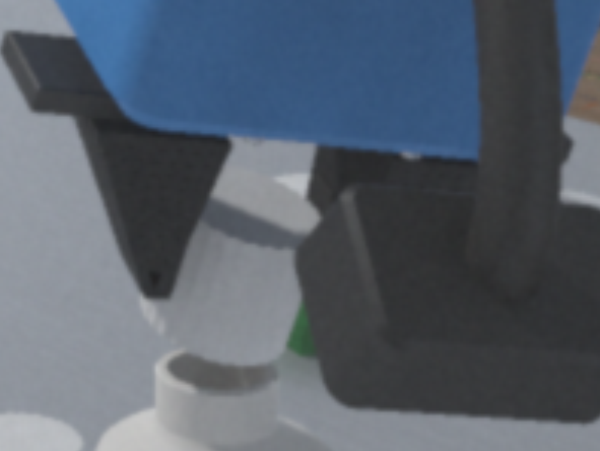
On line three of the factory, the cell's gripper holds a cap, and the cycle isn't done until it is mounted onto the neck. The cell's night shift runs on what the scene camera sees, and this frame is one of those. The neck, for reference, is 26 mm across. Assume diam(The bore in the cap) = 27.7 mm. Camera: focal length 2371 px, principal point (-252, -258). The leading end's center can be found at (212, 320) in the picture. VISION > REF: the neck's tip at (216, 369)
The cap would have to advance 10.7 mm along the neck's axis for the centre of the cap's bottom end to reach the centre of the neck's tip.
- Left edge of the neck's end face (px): (158, 365)
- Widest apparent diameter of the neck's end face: 117 px
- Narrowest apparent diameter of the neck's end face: 46 px
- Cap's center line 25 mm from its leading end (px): (244, 221)
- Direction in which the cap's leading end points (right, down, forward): [-0.20, 0.92, 0.34]
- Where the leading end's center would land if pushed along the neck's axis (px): (212, 367)
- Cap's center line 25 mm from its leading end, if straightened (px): (213, 208)
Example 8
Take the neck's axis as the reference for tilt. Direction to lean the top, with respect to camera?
Away from the camera.
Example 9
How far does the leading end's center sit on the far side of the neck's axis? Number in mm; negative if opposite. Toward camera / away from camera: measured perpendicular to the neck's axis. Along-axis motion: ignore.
0.8
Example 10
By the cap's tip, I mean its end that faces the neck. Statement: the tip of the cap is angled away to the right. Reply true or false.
false
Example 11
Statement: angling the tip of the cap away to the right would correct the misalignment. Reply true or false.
true
